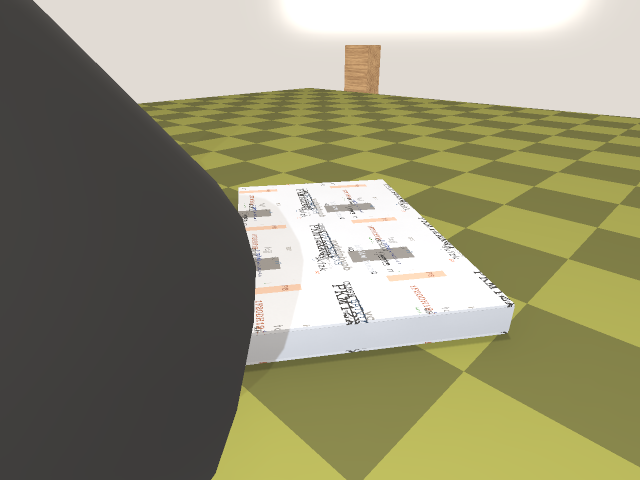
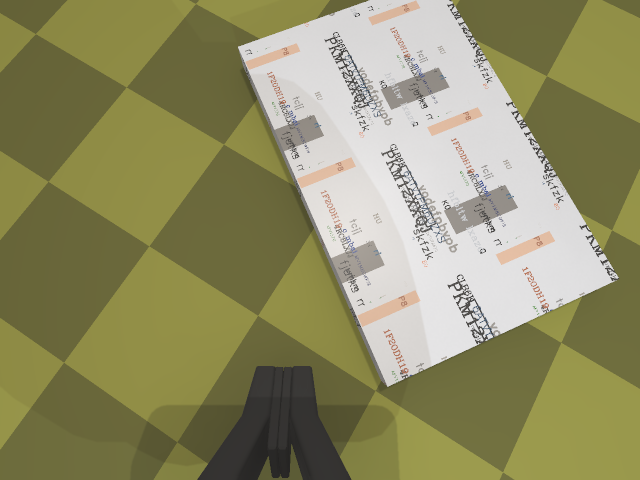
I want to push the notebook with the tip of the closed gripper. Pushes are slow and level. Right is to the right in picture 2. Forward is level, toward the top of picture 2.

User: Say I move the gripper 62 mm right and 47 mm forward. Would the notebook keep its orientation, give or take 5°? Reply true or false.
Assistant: false

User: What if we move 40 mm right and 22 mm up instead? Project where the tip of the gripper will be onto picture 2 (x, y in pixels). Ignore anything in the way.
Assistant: [425, 394]

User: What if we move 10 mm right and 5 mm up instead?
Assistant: [317, 385]

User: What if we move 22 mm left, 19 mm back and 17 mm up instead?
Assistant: [197, 465]
